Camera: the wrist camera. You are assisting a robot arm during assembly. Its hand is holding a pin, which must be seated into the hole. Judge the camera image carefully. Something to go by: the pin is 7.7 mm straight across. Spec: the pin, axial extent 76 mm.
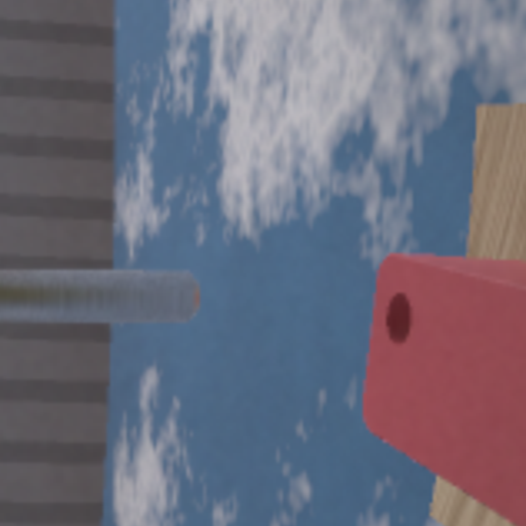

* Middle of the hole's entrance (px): (398, 318)
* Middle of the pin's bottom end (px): (194, 296)
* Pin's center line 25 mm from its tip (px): (30, 295)
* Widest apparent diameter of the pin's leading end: 34 px
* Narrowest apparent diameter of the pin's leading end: 11 px
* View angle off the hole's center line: 61°
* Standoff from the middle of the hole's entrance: 36 mm
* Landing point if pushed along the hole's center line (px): (402, 304)
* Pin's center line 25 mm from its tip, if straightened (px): (30, 289)

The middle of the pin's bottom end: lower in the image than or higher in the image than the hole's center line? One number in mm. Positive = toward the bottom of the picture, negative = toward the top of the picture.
-2

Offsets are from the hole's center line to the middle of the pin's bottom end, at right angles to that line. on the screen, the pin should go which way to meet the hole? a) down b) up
a

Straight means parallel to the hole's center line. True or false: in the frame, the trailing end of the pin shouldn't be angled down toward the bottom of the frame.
True
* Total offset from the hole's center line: 3 mm
